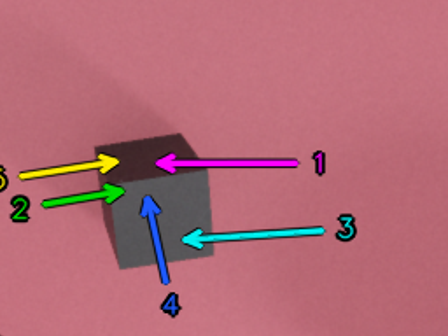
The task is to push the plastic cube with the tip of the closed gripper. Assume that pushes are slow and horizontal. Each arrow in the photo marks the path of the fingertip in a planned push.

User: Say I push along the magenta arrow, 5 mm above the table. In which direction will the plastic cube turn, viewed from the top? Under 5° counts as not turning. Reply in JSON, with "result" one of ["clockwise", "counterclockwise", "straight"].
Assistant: {"result": "counterclockwise"}

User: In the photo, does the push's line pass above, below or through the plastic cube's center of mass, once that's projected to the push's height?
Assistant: Above it

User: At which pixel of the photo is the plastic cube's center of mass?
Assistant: (151, 198)

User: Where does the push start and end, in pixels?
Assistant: From (295, 163) to (158, 163)
